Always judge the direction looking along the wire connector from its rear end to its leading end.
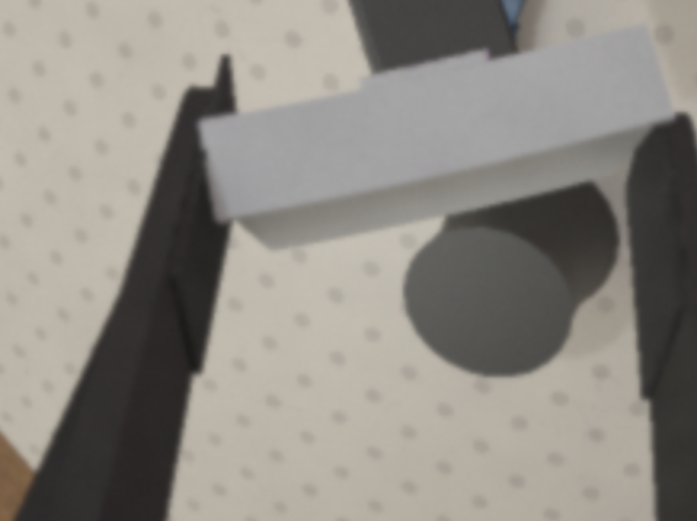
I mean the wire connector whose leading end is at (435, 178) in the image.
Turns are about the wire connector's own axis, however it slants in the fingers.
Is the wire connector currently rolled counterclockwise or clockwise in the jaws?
Counterclockwise
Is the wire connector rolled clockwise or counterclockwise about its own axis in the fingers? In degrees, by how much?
16.5° counterclockwise
